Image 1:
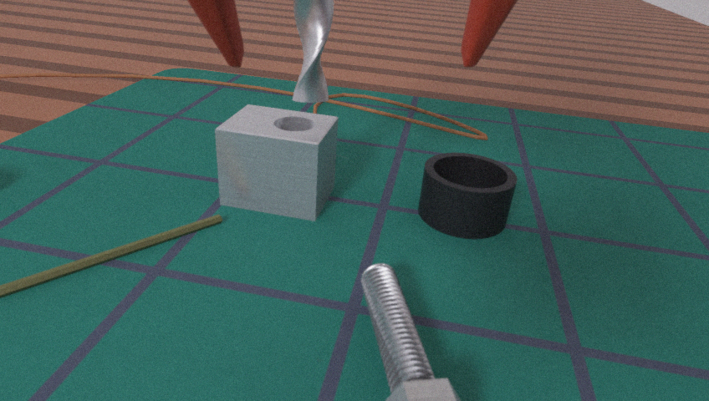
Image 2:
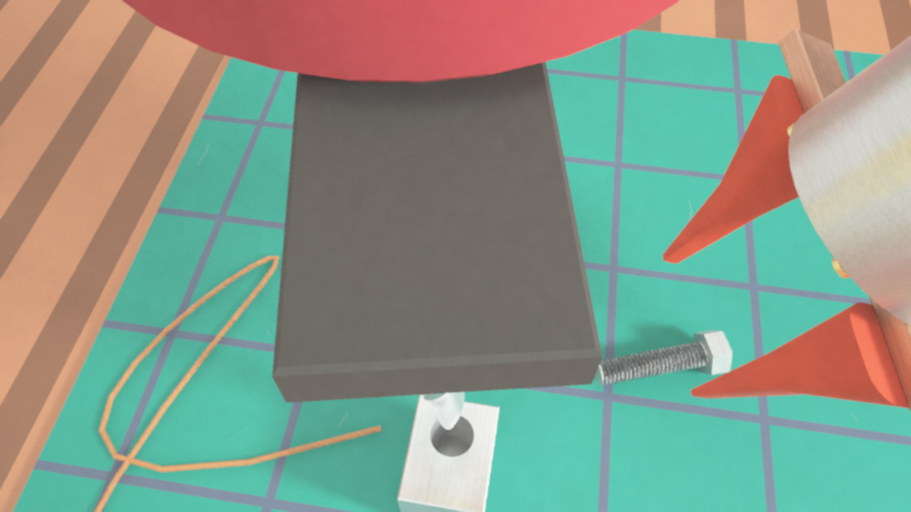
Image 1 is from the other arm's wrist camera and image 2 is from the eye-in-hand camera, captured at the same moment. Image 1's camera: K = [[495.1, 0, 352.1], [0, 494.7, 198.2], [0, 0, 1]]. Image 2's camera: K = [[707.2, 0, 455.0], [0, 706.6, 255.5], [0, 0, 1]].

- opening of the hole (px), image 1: (294, 123)
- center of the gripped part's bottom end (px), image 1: (310, 99)
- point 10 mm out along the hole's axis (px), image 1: (294, 95)
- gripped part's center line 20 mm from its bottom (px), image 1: (312, 40)
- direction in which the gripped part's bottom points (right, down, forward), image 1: [-0.07, 0.87, 0.48]
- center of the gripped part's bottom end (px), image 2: (444, 411)
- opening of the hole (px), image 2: (452, 435)
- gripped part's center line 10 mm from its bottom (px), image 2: (443, 399)
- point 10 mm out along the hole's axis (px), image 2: (451, 424)
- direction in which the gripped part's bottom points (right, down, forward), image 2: [0.00, 0.54, 0.84]
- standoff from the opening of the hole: 8 mm
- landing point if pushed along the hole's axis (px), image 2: (444, 420)
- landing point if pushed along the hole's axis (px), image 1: (310, 122)
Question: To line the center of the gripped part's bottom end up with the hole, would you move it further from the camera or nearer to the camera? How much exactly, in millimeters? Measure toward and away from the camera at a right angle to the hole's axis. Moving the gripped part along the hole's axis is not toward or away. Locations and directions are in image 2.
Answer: 5 mm nearer
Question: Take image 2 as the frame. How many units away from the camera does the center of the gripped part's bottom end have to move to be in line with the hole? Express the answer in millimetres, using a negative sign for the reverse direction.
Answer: -5
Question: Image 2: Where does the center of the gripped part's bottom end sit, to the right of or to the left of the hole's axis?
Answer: left
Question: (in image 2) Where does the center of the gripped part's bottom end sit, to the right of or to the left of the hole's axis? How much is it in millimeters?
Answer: 2 mm left
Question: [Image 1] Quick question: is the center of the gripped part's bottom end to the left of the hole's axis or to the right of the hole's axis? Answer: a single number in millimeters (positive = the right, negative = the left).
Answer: 5
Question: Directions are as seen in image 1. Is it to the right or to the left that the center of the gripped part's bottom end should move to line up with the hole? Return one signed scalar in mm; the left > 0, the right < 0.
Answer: 5
